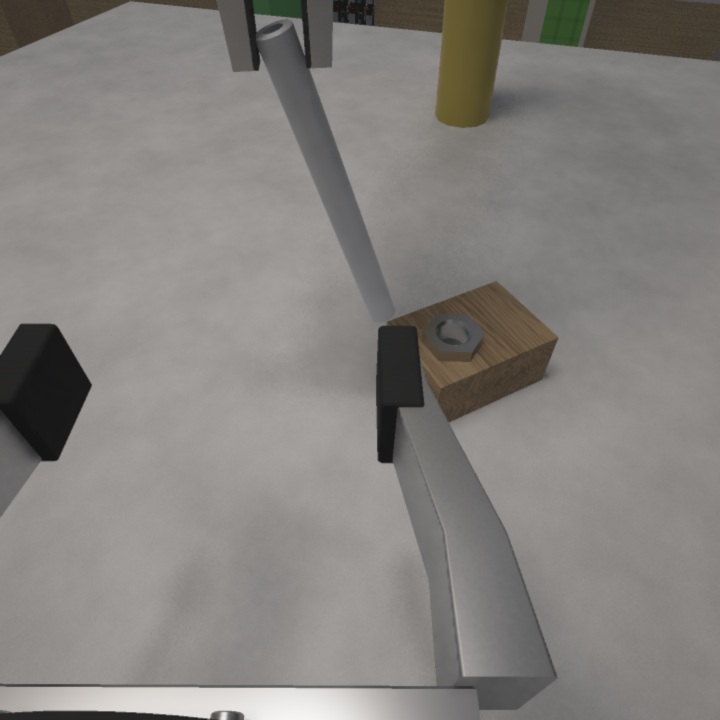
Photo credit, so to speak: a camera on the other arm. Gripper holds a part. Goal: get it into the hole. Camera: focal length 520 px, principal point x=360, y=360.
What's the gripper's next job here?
Tilt the part's back end 16° to the right and 5° further from the camera, pivoting on its tip. Shift the part 38.0 mm to the right and 14.6 mm further from the camera. Then push it straight in.
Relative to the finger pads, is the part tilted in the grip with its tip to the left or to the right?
Right
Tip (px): x=382, y=312
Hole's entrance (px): x=453, y=332
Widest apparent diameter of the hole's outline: 31 px
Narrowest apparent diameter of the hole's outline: 21 px
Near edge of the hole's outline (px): x=453, y=343
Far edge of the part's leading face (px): x=383, y=303
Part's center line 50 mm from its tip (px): x=352, y=234
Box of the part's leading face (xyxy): [369, 303, 395, 322]
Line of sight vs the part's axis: 46°
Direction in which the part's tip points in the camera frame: [0.29, 0.61, 0.74]
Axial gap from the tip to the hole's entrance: 22.3 mm
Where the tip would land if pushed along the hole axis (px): x=381, y=343
